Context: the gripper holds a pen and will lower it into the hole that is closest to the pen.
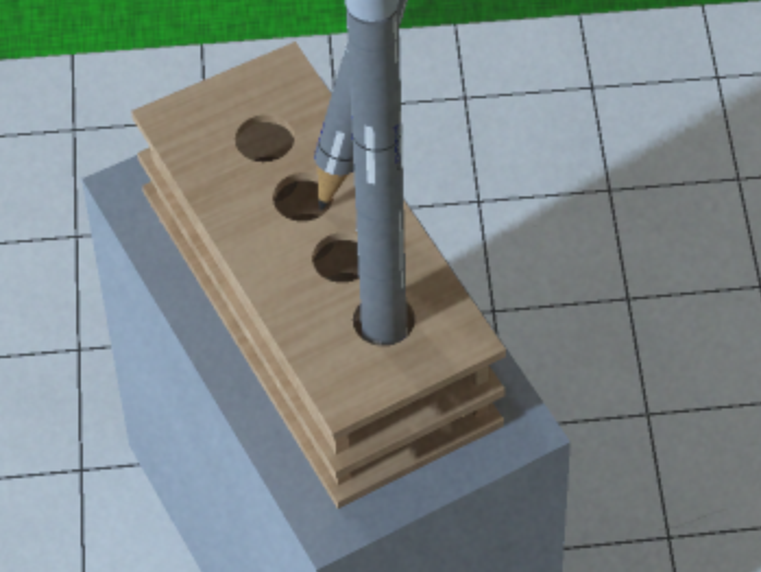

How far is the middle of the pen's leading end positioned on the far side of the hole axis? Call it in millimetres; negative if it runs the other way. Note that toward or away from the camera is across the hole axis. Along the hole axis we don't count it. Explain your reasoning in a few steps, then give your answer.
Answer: Lower end at (321, 209), hole at (303, 196)
Gap along the axis ≈ 0.3 mm
Pushed straight in, it lands at (321, 210)
Its miss has a component of 14.6 px nearer to the camera
Scale that way ≈ 3.76 px/mm
Offset = 14.6 / 3.76 = 3.9 mm
=> -3.9
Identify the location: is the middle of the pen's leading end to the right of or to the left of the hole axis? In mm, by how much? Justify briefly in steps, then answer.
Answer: Lower end at (321, 209), hole at (303, 196)
Gap along the axis ≈ 0.3 mm
Pushed straight in, it lands at (321, 210)
Its miss has a component of 17.1 px to the right
Scale that way ≈ 4.68 px/mm
Offset = 17.1 / 4.68 = 3.7 mm
=> 3.7 mm right
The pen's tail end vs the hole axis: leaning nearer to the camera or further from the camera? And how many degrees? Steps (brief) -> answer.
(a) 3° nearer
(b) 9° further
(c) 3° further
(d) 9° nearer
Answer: Lower end at (321, 209)
20 mm back along its center line: (341, 141)
If it were straight, that would be at (317, 153)
The difference has a component of 12.6 px further from the camera
At about 3.8 px/mm, that's 12.6 / 3.8 = 3.3 mm
Its tail end leans asin(3.3 / 20) = 9° that way, so its lower end points nearer to the camera
=> b
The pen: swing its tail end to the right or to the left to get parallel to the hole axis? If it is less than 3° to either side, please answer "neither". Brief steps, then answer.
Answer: Lower end at (321, 209)
20 mm back along its center line: (341, 141)
If it were straight, that would be at (317, 153)
The difference has a component of 24.5 px to the right
At about 4.8 px/mm, that's 24.5 / 4.8 = 5.1 mm
Its tail end leans asin(5.1 / 20) = 15° that way, so its lower end points to the left
=> Left
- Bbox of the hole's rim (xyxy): [272, 172, 333, 221]
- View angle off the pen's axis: 48°
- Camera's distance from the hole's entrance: 59.5 cm
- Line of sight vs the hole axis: 36°
